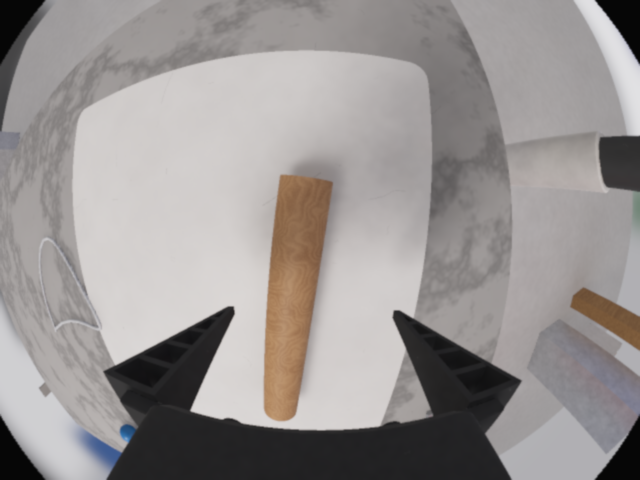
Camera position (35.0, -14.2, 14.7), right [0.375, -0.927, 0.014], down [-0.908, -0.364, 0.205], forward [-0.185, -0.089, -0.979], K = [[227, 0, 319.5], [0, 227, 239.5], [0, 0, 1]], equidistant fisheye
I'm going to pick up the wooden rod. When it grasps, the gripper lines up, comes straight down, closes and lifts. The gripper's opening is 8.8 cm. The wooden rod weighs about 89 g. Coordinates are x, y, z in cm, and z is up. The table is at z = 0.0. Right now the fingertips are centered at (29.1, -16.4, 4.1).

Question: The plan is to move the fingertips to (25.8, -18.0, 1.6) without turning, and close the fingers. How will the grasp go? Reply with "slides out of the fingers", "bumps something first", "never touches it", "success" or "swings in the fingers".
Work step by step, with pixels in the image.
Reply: Open fingertips: (256, 336) and (378, 338)
Their height above the table: 1.6 cm
Way in: clear.
The fingers overlap it by 1.5 cm from their tips.
Width at the pads: 3.0 cm
Once gripped, the pads press on it head-on.
Weight: about 89 g
Center of mass: (287, 327), 1.0 cm horizontally from the middle of where it's gripped
The pads can hold that.
Answer: success

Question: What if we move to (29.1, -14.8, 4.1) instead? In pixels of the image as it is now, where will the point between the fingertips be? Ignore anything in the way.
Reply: (285, 304)

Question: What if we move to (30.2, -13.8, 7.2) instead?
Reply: (260, 309)

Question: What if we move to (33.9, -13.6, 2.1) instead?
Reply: (298, 207)

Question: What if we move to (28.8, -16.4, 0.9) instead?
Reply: (312, 293)

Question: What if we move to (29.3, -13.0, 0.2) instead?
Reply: (269, 265)
